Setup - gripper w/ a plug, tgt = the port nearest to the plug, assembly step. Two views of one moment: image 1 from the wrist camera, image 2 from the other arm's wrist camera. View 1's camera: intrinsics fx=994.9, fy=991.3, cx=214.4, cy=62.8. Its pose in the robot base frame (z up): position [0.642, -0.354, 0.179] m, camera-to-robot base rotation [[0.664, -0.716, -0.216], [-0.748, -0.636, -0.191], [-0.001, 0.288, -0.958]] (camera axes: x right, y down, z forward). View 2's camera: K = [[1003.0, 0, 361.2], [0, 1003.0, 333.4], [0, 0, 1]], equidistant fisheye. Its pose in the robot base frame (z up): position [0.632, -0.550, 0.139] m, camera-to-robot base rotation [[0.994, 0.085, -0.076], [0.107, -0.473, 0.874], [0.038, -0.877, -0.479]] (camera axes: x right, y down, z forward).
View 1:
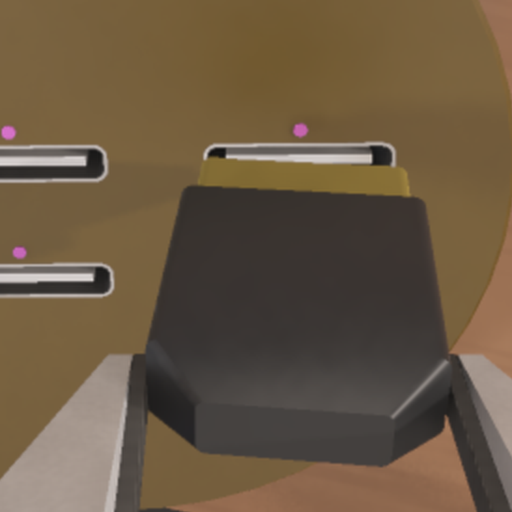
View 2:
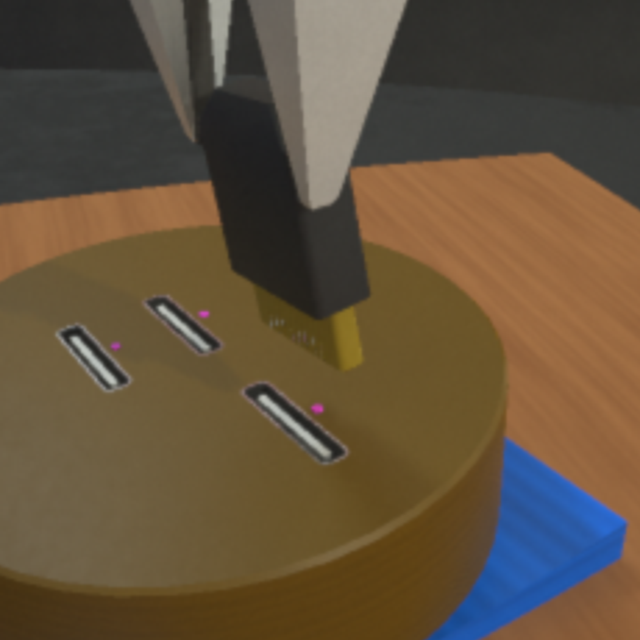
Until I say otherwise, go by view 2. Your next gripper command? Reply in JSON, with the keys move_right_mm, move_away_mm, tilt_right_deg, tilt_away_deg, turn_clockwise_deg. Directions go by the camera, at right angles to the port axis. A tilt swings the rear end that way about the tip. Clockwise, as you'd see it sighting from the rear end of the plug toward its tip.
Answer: {"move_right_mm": -4.1, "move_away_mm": -3.3, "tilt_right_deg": 7, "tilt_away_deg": -3, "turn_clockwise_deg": -1}

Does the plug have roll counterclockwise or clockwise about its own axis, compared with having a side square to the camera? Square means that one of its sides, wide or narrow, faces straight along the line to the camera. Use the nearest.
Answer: counterclockwise
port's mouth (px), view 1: (299, 161)
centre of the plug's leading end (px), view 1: (303, 176)
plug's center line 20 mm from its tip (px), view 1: (299, 267)
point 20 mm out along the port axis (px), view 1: (311, 230)
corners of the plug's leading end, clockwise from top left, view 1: (201, 155), (407, 166), (404, 197), (202, 186)
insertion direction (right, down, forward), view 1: [0.00, -0.36, 0.93]
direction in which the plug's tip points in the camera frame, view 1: [0.10, -0.44, 0.89]
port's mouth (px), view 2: (292, 420)
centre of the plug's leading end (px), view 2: (309, 340)
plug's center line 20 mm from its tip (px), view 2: (288, 236)
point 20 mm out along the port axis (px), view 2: (284, 324)
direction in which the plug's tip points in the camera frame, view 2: [0.15, 0.86, 0.49]
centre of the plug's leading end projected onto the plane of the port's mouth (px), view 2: (314, 408)
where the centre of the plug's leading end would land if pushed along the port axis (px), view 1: (295, 130)

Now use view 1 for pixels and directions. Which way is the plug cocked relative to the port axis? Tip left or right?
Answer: right

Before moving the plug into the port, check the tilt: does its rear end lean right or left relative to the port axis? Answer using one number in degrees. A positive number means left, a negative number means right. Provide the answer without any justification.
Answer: 7
